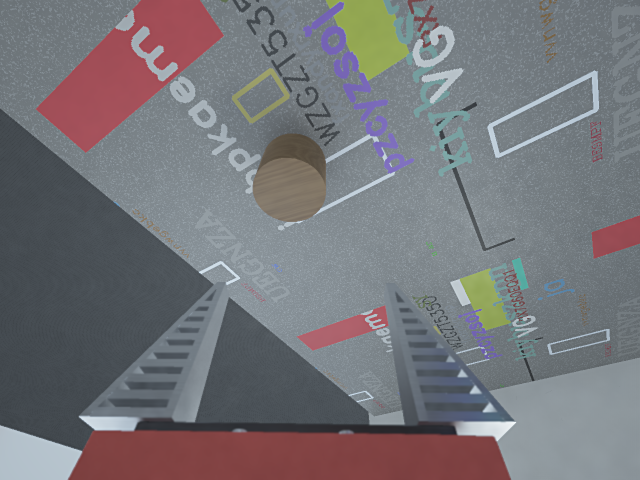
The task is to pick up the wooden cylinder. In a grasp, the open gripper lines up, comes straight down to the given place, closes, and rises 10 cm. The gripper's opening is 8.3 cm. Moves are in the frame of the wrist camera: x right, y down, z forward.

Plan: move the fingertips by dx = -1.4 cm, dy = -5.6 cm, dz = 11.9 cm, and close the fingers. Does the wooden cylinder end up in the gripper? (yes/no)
no

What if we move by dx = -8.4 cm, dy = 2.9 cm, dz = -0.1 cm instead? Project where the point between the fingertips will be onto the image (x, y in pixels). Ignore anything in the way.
(145, 345)

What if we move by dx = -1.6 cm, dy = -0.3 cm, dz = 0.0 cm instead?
(276, 283)

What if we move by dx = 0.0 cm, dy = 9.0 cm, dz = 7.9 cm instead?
(310, 387)

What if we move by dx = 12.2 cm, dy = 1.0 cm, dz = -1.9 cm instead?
(565, 316)
